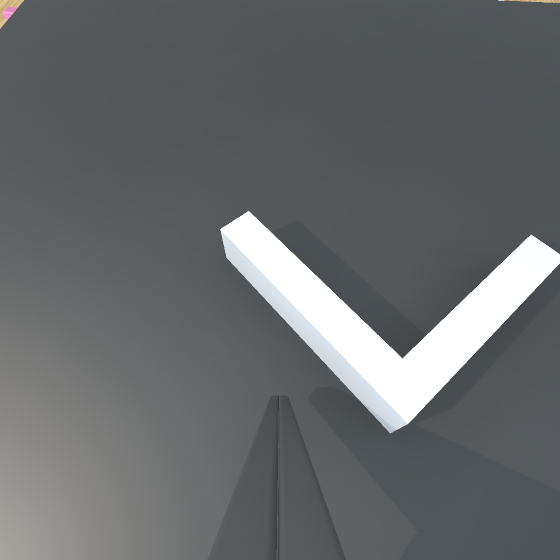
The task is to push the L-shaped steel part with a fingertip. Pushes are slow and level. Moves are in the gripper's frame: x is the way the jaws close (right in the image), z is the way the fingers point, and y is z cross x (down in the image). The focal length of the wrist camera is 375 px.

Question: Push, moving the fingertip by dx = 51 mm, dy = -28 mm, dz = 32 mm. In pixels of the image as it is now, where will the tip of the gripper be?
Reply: (385, 311)

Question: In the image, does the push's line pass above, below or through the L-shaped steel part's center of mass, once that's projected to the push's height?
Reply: Through it

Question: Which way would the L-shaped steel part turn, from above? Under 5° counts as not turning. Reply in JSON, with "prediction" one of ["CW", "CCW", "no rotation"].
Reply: {"prediction": "no rotation"}
